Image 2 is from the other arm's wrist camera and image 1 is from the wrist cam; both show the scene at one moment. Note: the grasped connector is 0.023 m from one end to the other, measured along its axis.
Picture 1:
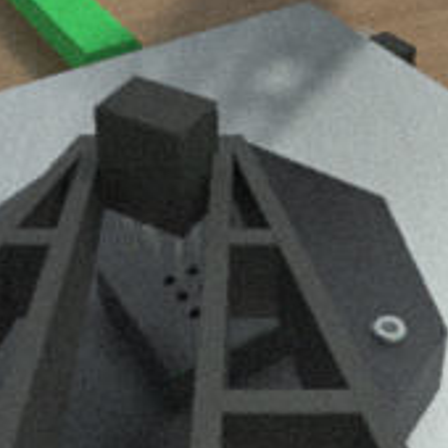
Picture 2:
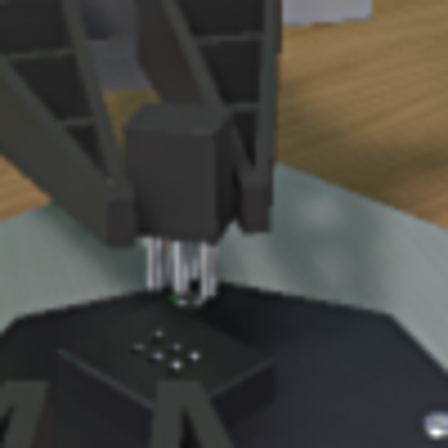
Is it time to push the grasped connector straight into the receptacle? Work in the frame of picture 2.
Not yet. Roll the grasped connector 28° clockwise, as seen from its upper end. Shift the grasped connector 2.8 mm to the left and 3.0 mm nearer to the camera. Then push it straight in.

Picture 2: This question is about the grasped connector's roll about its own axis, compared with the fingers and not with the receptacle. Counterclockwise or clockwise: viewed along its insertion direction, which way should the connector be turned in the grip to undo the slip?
It should be turned counterclockwise in the grip.

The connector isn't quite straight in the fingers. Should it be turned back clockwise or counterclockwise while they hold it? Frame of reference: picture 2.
It should be turned back counterclockwise, 29 degrees.

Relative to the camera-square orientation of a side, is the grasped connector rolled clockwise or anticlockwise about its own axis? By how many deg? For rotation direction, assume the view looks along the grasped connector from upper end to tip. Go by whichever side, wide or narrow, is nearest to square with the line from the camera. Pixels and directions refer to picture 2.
Can't tell exactly from this view: somewhere between 37° clockwise and 6° clockwise. A closer look or another angle would help.
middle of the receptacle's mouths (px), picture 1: [193, 290]
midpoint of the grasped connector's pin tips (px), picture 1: [163, 255]
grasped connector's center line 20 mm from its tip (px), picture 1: [156, 124]
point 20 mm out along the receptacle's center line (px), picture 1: [188, 169]
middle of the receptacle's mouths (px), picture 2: [165, 353]
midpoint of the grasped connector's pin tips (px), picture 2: [184, 283]
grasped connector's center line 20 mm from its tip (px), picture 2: [179, 138]
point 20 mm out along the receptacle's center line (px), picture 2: [159, 214]
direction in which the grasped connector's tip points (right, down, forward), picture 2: [0.02, 0.88, 0.47]
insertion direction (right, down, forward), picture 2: [0.00, 0.88, 0.48]
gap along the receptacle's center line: 8.5 mm
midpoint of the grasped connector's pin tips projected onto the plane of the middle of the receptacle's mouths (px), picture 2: [186, 340]
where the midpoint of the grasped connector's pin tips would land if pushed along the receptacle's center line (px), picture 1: [167, 304]
